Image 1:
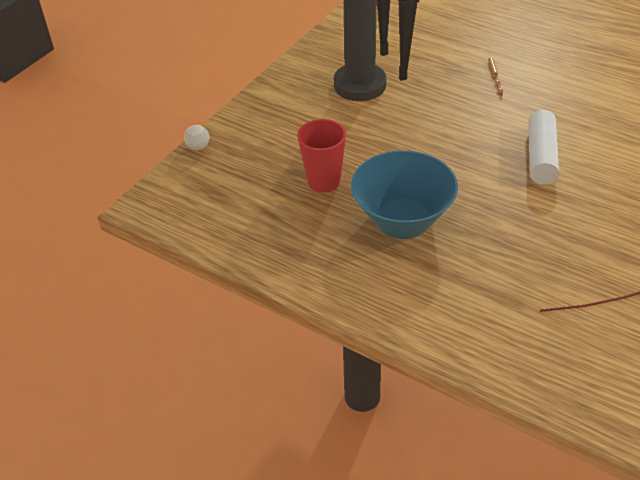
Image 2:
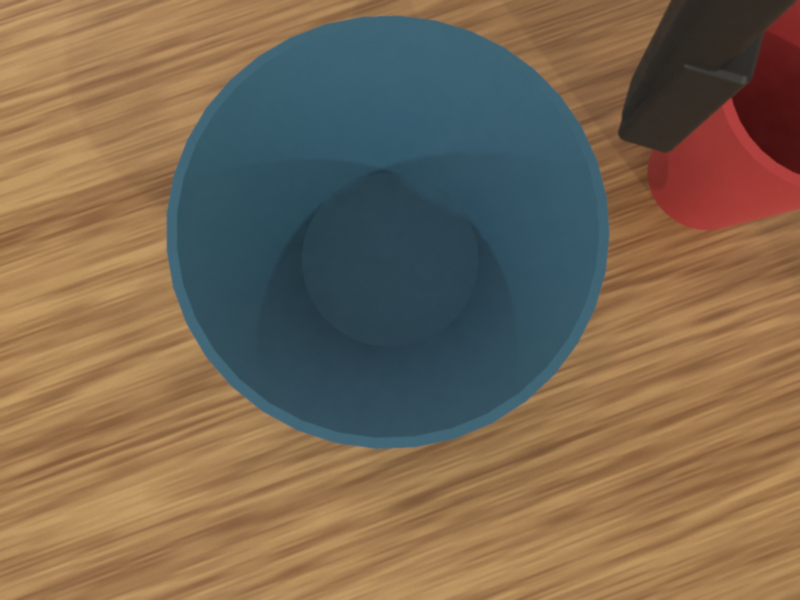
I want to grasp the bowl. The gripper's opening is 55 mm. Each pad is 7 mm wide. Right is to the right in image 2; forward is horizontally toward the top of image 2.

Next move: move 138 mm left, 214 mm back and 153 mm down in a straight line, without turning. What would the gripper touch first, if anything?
Nothing
